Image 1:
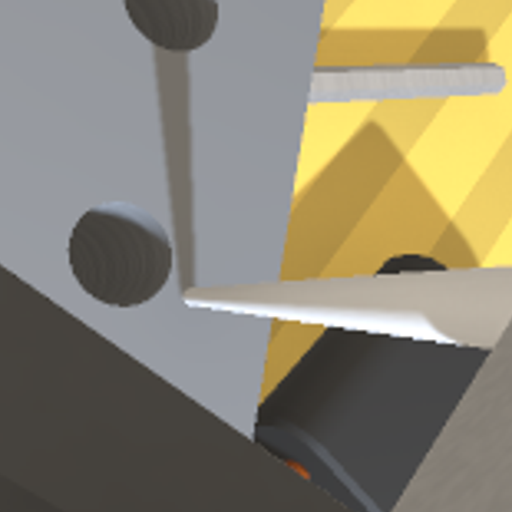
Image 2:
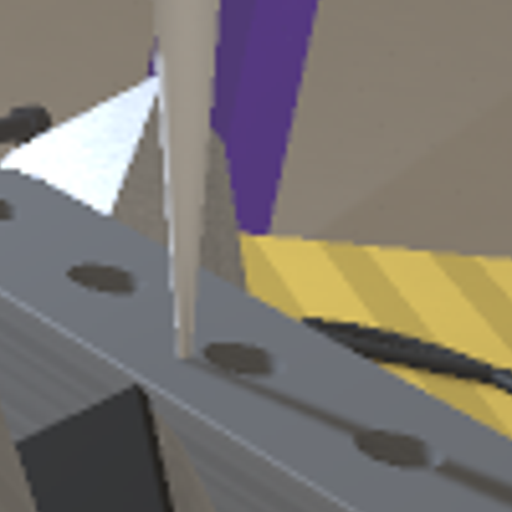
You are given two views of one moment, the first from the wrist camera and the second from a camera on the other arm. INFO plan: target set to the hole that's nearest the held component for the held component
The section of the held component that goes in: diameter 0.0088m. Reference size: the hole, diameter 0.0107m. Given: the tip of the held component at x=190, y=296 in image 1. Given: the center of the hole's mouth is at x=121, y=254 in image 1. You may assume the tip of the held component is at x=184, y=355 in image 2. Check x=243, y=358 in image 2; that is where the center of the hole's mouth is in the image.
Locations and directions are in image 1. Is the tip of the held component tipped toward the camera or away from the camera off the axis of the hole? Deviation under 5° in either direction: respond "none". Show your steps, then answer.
Tip at x=190, y=296
30 mm back along its center line: x=399, y=304
If it were straight, that would be at x=361, y=264
The difference has a component of 31.3 px away from the camera
At about 8.99 px/mm, that's 31.3 / 8.99 = 3.5 mm
Its back end leans asin(3.5 / 30) = 7° that way, so its tip points toward the camera
So: Toward
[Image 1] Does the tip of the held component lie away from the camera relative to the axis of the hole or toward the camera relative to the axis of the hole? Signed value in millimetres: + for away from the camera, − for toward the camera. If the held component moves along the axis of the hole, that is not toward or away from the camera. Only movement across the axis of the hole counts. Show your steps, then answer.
Image 1: tip at x=190, y=296, hole at x=121, y=254
Image 2: tip at x=184, y=355, hole at x=243, y=358
Let g be the gap along the axis, d the offset away from image 1's camera, and s the offset downward in image 1
s ≈ 5.7 mm
In image 1 it looks 5.2 mm out along the axis: 0.46 g + 0.89 d - 0.04 s = 5.2
In image 2 it looks -1.1 mm out along the axis: 0.94 g - 0.34 d + 0.11 s = -1.1
Solving: g = 0.3 mm, d = 5.9 mm
So: +5.9
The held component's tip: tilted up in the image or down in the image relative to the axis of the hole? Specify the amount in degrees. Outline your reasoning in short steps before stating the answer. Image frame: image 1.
Tip at x=190, y=296
30 mm back along its center line: x=399, y=304
If it were straight, that would be at x=361, y=264
The difference has a component of 48.2 px down in the image
At about 10.95 px/mm, that's 48.2 / 10.95 = 4.4 mm
Its back end leans asin(4.4 / 30) = 8° that way, so its tip points up in the image
So: 8° up
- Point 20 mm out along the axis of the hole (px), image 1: x=227, y=228
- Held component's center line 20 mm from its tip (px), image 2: x=185, y=207
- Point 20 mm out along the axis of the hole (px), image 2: x=274, y=212
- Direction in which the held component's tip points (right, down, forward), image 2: [0.06, 0.91, 0.40]
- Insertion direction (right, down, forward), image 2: [-0.12, 0.92, 0.38]
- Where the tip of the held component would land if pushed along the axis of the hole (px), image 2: x=183, y=357
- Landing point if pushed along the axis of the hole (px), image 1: x=188, y=296
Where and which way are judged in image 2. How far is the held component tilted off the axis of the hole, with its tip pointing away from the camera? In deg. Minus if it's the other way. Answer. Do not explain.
+4
